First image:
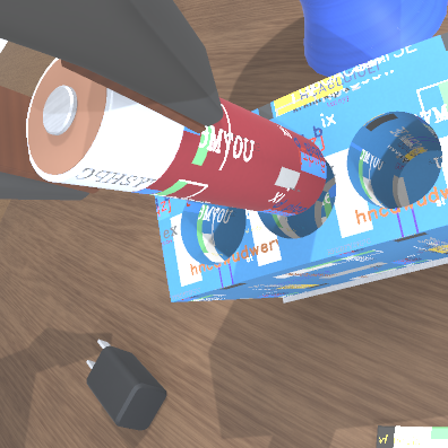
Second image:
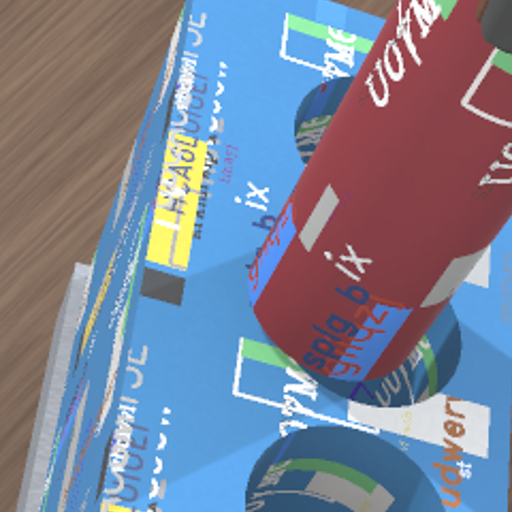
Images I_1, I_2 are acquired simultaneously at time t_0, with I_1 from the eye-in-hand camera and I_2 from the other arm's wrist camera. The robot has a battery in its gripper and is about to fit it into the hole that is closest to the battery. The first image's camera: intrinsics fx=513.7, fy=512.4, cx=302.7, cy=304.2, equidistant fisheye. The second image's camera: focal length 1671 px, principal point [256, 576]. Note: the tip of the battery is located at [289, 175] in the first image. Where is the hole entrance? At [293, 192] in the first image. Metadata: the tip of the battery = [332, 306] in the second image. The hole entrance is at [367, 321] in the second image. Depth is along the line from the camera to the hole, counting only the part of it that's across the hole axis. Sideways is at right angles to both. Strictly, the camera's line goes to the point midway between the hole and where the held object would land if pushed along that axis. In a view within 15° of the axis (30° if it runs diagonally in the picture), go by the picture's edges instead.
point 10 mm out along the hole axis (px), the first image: [272, 186]
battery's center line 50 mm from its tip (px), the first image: [154, 134]
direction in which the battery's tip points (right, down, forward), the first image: [0.44, -0.07, 0.89]
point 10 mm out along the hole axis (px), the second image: [399, 269]
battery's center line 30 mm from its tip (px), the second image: [445, 129]
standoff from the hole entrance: 0.7 mm
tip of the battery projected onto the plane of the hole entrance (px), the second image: [330, 310]
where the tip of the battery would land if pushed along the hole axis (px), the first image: [290, 175]
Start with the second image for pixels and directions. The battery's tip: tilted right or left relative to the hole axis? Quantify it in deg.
left, 2 degrees
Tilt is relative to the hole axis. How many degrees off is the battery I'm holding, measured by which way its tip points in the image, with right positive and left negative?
-2°
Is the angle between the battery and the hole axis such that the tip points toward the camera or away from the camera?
toward
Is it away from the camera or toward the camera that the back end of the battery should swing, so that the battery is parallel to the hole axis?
toward
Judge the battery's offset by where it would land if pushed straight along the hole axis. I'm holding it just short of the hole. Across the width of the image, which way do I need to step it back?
To the right.
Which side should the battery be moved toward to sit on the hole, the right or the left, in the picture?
right
